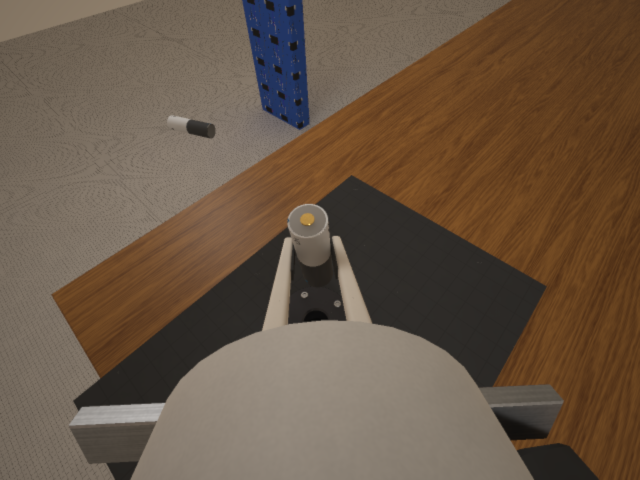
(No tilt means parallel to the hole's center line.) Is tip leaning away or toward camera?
away
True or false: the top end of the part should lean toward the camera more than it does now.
False
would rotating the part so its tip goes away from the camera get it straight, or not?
no
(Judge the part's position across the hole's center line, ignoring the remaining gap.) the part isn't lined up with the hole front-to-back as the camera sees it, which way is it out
back, away from the camera
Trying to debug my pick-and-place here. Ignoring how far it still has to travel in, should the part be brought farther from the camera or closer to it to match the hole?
Closer
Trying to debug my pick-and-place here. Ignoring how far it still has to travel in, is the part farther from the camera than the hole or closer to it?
Farther
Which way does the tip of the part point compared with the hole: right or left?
Right
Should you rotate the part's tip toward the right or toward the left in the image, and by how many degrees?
Toward the left, 3°
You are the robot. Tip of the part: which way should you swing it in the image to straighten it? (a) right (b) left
b
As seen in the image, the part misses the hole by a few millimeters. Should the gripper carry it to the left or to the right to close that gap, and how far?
To the left, 4.5 mm
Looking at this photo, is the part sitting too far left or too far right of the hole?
It's sitting too far right.
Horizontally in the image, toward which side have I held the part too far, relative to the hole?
The right.
